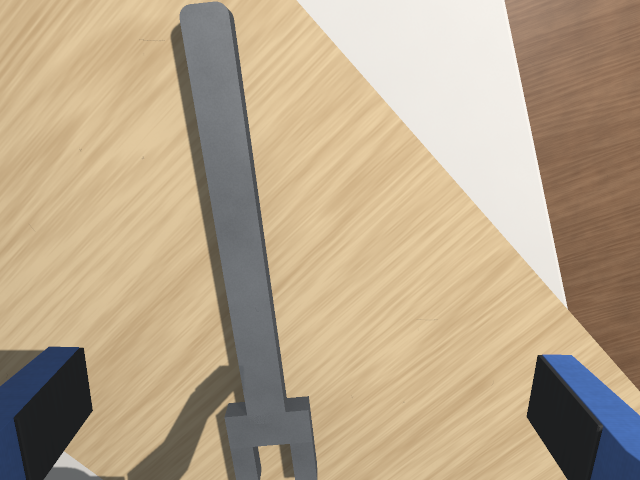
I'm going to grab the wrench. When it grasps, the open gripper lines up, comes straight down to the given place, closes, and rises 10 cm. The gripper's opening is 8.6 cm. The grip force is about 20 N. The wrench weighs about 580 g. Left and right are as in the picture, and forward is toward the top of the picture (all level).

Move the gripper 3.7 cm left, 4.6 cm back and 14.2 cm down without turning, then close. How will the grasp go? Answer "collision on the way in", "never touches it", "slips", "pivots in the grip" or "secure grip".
secure grip
